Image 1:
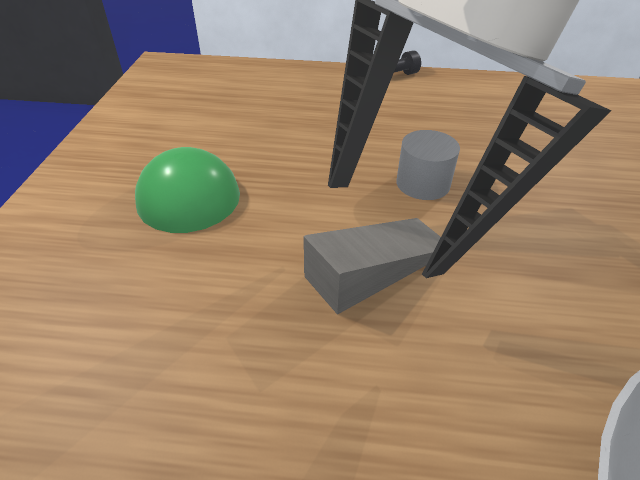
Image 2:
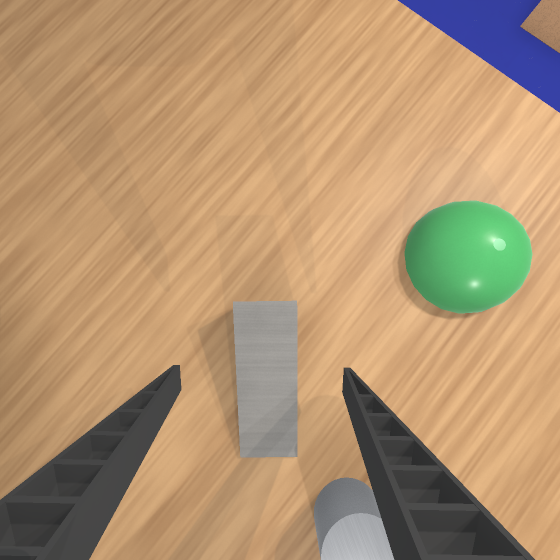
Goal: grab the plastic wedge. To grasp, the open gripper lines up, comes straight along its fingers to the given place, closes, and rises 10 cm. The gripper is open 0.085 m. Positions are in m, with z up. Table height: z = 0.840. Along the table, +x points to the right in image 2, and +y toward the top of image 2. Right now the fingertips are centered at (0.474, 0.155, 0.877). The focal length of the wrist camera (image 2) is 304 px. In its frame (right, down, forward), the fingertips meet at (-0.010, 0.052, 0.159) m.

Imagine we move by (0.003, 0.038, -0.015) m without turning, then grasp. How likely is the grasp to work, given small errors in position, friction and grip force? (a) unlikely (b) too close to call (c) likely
c
